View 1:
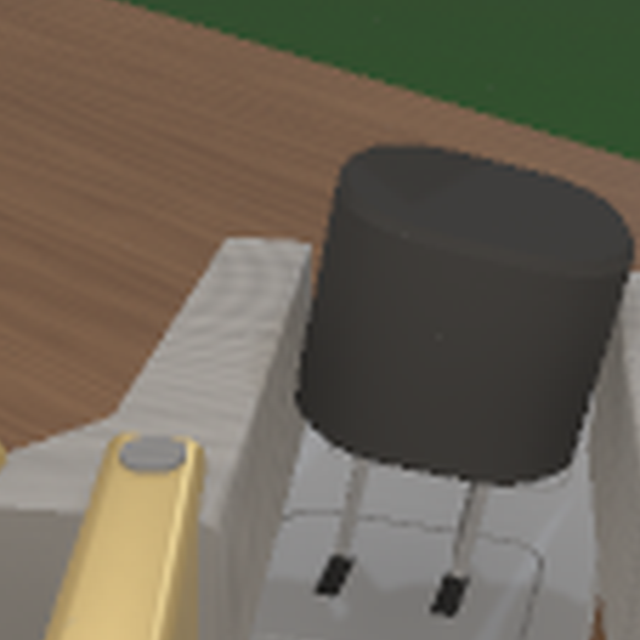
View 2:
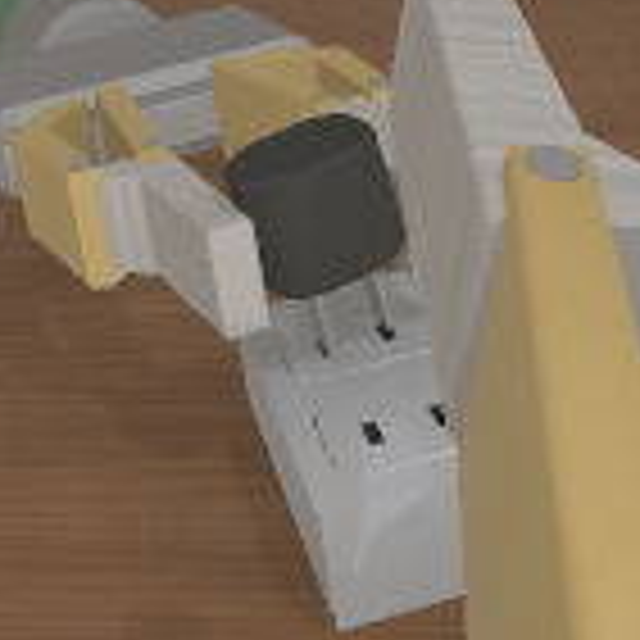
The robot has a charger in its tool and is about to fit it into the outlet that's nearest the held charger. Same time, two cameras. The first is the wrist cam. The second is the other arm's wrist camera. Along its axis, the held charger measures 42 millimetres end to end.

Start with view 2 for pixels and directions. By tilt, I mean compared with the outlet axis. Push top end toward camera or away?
away

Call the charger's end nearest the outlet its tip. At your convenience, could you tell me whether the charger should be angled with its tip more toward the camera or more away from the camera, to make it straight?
Toward

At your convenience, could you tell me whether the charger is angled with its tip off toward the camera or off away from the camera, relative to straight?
Away

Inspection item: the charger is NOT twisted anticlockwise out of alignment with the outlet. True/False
False

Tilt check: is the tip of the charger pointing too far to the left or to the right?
right

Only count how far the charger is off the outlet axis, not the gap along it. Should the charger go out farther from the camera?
Yes
